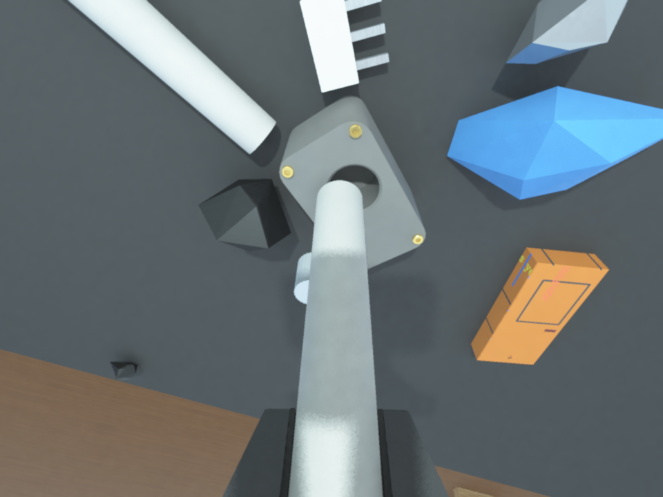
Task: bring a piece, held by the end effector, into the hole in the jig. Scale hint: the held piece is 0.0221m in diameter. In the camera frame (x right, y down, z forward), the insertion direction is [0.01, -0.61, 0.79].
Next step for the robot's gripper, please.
Swing the piece's tail end 6 degrees closer to the camera, pivoting on its tip. Move the piece 7.1 mm right and 3.5 mm closer to the camera. Then push it straight in.
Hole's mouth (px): (353, 190)
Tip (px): (339, 200)
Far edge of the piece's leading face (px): (340, 217)
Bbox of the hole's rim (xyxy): [328, 166, 379, 212]
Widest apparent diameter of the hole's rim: 52 px
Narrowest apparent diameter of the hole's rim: 46 px
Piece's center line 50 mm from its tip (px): (338, 277)
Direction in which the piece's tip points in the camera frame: [0.02, -0.69, 0.73]
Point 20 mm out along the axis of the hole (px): (355, 212)
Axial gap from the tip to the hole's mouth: 2.5 mm
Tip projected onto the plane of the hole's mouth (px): (339, 197)
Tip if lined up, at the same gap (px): (354, 192)
